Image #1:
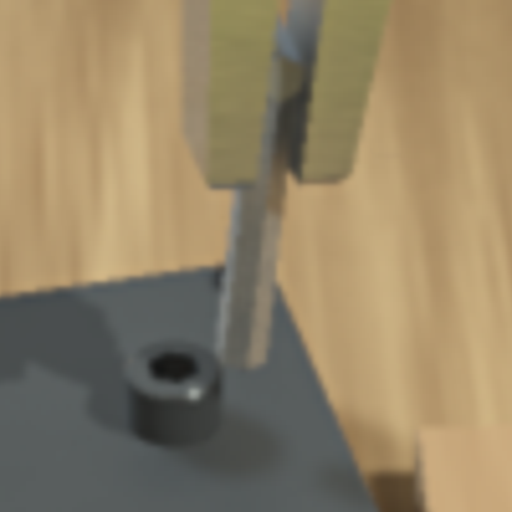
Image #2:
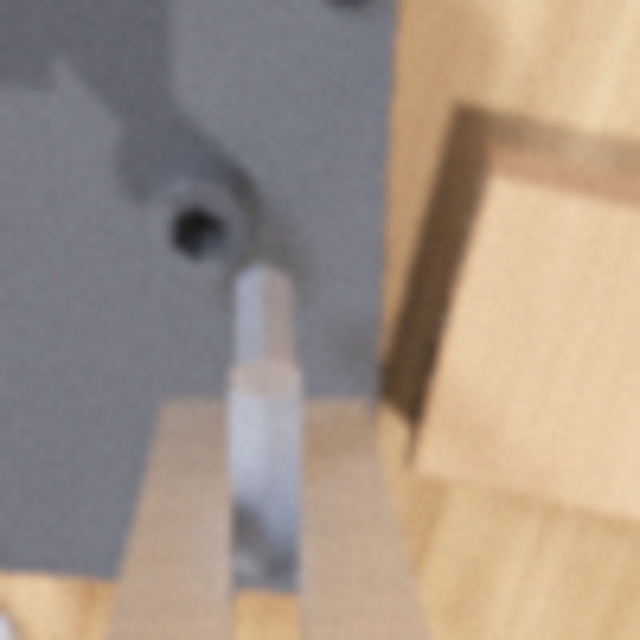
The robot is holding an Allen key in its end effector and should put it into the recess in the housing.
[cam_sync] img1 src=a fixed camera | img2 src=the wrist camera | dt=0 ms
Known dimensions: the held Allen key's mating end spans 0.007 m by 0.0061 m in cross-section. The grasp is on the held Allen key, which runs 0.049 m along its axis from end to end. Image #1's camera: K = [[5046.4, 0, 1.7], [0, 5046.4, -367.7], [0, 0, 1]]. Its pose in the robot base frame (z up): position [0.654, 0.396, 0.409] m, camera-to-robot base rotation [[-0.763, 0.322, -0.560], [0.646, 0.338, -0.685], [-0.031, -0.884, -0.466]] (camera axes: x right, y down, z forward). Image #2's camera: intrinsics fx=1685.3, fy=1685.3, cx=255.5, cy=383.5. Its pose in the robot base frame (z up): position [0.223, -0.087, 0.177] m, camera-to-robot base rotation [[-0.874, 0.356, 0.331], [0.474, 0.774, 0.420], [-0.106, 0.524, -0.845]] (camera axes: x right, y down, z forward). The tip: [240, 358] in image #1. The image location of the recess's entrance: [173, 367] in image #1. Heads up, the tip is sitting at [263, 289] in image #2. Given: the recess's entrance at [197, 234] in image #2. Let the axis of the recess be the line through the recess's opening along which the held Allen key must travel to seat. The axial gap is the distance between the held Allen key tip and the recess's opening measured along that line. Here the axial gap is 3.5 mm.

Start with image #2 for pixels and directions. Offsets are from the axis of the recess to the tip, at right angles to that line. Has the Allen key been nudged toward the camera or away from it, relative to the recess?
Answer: Away from it
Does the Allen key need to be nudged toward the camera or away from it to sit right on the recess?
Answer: Toward it
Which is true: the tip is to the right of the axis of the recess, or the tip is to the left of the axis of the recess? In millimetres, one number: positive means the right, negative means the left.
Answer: 9.0
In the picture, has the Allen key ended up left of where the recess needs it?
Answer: No
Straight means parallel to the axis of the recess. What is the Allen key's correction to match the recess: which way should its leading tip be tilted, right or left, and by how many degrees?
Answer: Right, 6 degrees
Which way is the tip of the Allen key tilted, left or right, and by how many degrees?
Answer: Left, 6 degrees
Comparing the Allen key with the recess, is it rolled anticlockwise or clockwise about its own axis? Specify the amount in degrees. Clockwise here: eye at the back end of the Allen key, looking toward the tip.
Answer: Hard to tell from this view: somewhere between 19° clockwise and 9° anticlockwise. I'd look again from closer, or from another side.
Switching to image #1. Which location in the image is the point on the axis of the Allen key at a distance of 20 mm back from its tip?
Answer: [254, 232]
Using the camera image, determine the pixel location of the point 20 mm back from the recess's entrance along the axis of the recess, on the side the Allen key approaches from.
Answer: [171, 244]
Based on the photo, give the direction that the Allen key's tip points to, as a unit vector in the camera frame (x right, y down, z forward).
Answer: [-0.07, 0.89, 0.44]
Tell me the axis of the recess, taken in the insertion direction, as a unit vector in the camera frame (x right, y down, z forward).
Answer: [0.03, 0.88, 0.47]
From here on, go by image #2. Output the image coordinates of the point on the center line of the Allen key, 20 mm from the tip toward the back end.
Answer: [264, 380]
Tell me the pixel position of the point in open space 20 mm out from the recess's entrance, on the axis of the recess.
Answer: [171, 319]
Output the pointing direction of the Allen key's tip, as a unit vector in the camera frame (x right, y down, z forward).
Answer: [0.00, -0.53, 0.85]
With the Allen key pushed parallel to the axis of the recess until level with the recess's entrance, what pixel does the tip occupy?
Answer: [266, 274]
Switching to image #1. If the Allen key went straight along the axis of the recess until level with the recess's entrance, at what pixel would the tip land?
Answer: [240, 379]
